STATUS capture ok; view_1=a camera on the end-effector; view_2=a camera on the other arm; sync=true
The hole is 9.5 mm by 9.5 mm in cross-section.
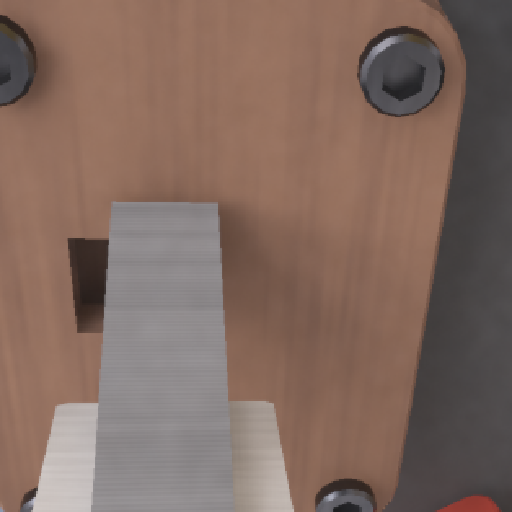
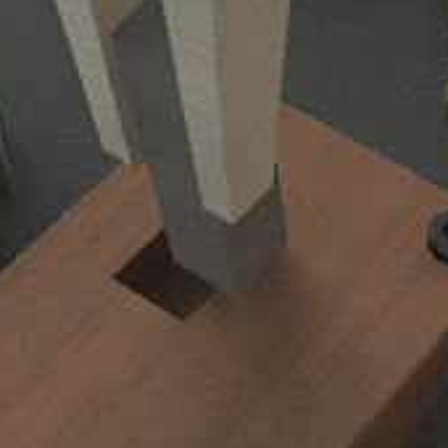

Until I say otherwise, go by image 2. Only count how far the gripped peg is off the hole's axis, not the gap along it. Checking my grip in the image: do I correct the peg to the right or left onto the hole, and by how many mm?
Left, 6 mm
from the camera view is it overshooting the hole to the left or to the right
to the right
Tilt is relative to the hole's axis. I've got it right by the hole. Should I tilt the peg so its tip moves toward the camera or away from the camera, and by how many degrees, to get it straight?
Tip toward the camera, 5.0°
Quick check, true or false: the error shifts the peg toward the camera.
False
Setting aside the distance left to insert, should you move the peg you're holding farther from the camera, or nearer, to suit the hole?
Nearer
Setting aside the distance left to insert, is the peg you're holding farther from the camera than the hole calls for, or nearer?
Farther
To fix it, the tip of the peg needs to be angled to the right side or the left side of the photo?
It needs to be angled to the left side.
